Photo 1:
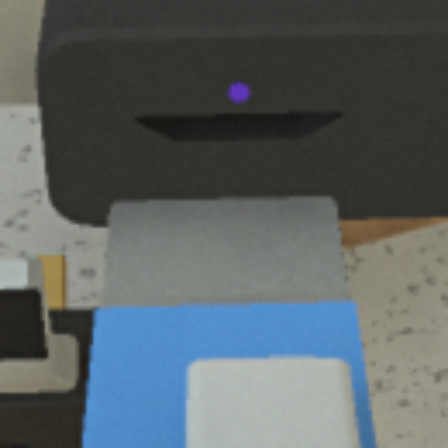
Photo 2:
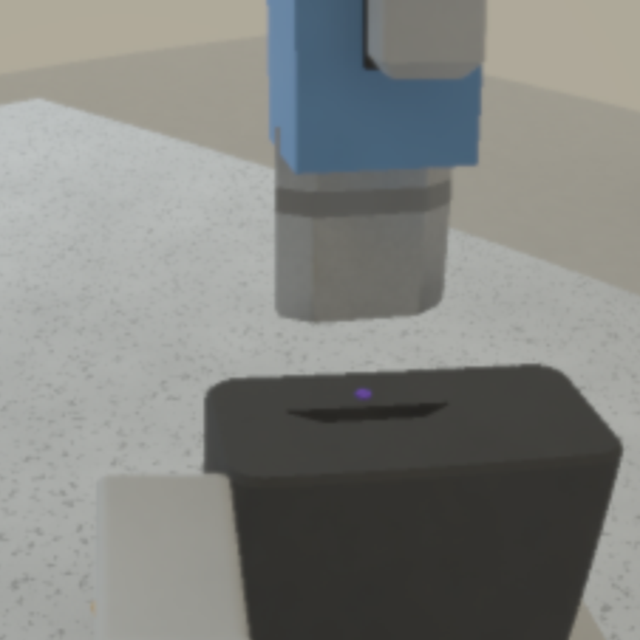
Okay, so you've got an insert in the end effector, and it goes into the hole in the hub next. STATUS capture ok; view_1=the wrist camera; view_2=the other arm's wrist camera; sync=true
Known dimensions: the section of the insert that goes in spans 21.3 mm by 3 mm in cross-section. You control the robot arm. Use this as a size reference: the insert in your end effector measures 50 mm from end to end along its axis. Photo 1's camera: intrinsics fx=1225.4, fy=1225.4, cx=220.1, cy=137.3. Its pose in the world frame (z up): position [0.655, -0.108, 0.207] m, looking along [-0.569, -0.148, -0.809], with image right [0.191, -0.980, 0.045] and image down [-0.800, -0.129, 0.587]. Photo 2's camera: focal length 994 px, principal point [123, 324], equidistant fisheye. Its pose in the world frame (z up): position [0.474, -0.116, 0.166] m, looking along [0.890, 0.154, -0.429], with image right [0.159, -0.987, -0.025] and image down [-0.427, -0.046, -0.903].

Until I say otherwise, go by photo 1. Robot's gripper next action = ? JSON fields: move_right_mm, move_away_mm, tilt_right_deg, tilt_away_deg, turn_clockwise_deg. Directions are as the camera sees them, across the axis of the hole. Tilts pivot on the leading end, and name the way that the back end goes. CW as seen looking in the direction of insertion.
{"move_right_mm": 2.2, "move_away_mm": 0.3, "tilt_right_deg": 2, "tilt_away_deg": 0, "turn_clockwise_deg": 1}
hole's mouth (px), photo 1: [238, 127]
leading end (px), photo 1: [223, 210]
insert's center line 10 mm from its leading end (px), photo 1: [225, 282]
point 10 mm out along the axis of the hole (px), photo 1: [244, 186]
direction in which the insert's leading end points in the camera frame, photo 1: [-0.01, -0.59, 0.81]
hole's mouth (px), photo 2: [371, 413]
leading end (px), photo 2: [363, 314]
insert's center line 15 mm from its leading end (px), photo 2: [368, 196]
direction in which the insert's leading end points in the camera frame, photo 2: [0.06, 0.90, 0.43]
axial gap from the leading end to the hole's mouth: 13.8 mm
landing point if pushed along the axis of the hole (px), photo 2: [354, 413]
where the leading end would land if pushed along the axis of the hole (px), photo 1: [217, 126]
